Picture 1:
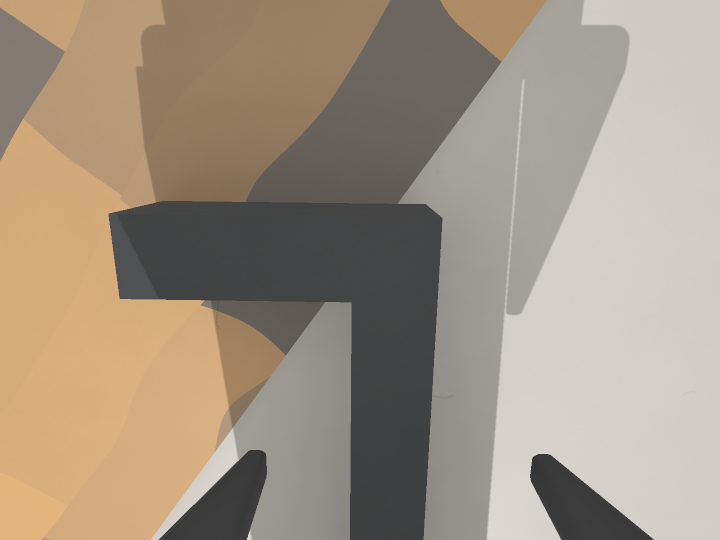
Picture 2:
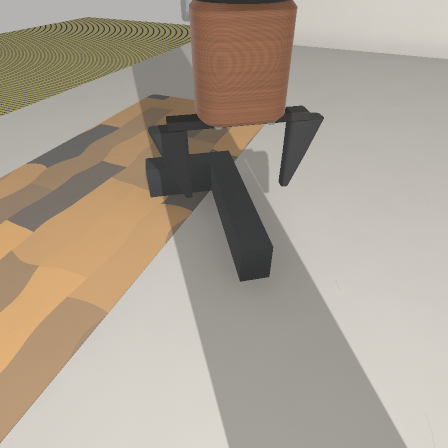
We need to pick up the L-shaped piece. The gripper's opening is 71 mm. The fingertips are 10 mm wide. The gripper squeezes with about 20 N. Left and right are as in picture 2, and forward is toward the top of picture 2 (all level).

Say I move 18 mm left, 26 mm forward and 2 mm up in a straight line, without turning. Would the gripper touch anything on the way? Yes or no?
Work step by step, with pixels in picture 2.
Path of the gripper's tip: (236, 189) to (214, 170)
Height above the table: 30 mm to 31 mm
Nothing is in the way.
Answer: No
